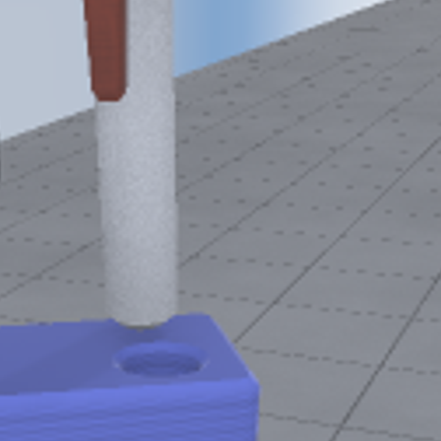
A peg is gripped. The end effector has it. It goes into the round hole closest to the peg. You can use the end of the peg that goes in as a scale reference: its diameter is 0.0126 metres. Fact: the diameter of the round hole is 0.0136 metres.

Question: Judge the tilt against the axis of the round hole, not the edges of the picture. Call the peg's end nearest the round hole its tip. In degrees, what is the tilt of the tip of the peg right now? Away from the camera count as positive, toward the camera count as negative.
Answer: +9.7°
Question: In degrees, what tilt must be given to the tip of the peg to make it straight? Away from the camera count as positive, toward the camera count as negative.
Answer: -9.7°
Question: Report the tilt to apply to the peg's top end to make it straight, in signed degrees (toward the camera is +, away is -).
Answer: -9.7°
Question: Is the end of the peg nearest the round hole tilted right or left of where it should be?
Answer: right
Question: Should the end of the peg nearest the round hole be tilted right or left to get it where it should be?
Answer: left
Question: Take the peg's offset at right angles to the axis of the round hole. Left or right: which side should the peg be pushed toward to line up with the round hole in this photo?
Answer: right
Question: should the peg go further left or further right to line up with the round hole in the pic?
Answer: further right
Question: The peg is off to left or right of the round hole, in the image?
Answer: Left
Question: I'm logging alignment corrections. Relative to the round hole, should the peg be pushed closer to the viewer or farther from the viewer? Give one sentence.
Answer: It should be pushed closer to the viewer.
